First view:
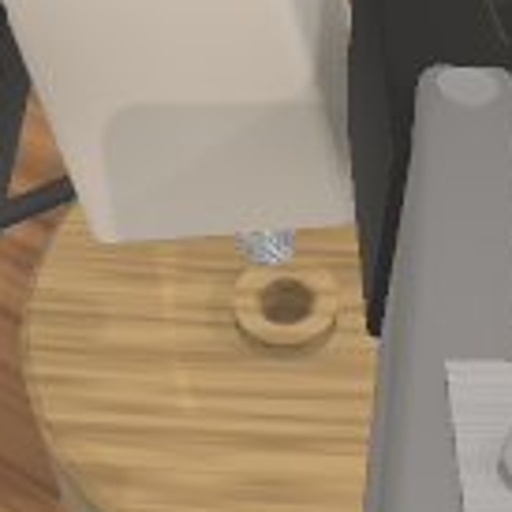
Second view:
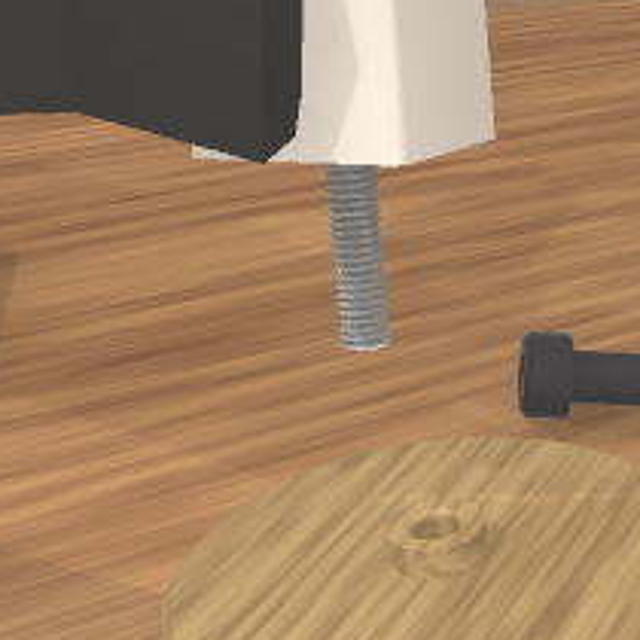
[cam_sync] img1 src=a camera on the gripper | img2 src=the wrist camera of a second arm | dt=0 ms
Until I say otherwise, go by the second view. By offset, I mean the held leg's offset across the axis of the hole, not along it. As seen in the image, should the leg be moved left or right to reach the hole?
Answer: Right
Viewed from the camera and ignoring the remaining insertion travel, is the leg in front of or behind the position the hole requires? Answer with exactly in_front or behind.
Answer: behind
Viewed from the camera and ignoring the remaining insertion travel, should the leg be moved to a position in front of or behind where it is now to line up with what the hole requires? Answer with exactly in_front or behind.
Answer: in_front
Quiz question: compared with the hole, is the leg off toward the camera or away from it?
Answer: Away from it
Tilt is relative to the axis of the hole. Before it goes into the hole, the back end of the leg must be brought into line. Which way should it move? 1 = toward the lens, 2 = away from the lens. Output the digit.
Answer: 1
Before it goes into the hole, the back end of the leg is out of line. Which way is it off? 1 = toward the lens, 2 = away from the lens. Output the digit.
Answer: 2
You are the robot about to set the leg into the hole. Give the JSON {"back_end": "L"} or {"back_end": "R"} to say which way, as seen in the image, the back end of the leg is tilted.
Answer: {"back_end": "R"}
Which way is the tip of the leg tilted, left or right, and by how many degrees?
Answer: Left, 5 degrees
